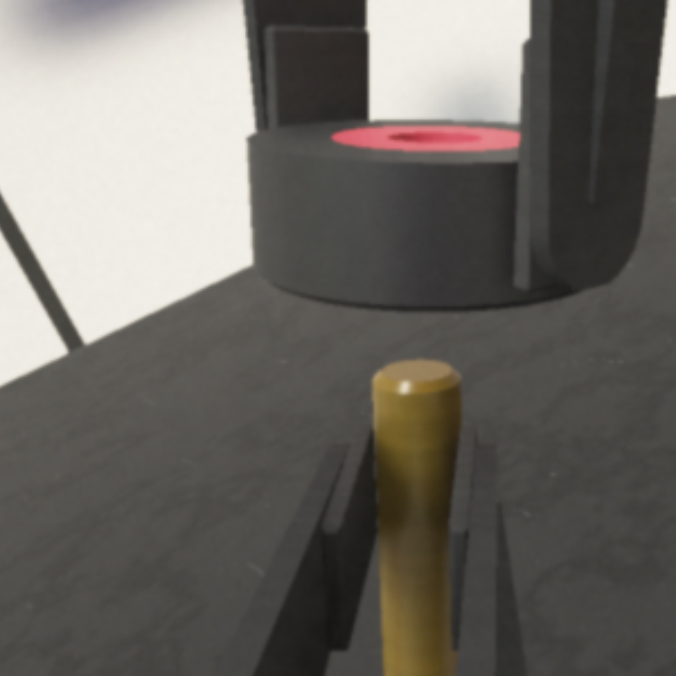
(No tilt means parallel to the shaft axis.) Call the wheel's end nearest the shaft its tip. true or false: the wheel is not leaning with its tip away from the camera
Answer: false
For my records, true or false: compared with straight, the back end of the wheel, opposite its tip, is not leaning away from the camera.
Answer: True
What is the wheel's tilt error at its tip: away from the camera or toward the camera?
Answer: The tip is off by 2.0° away from the camera.
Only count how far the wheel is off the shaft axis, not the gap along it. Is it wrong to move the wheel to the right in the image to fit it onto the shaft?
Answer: Yes
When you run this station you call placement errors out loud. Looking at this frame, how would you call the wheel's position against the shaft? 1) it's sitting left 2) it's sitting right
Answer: 2
